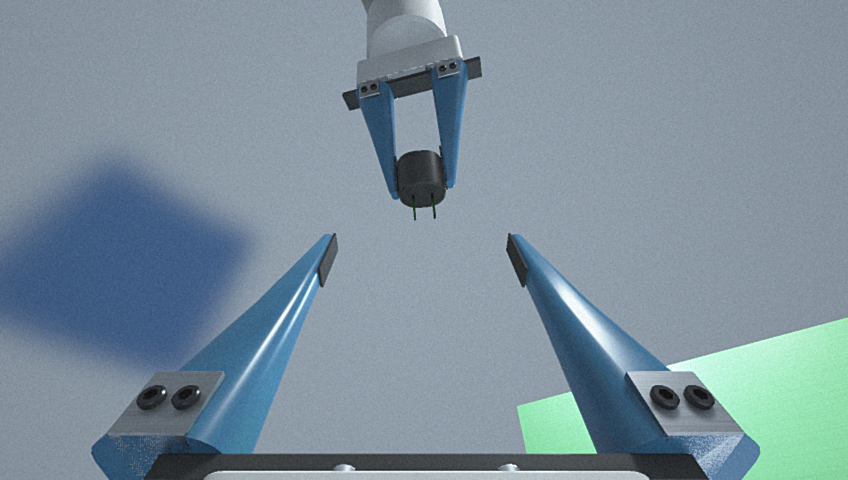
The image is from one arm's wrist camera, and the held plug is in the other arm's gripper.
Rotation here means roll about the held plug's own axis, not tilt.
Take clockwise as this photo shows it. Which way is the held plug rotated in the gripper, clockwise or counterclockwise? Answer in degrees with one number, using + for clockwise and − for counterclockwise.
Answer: 11
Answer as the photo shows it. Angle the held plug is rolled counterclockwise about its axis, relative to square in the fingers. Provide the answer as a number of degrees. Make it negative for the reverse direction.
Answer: -11
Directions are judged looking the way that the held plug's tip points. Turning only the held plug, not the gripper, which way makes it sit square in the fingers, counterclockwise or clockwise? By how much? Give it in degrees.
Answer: 11° clockwise
